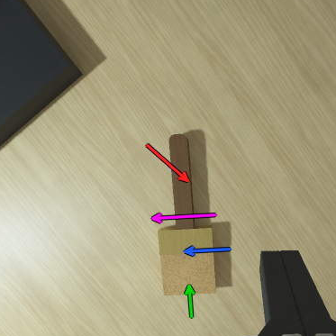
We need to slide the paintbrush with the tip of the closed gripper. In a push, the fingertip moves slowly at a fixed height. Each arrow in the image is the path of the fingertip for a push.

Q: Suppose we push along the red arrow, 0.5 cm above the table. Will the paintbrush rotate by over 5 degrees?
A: Yes
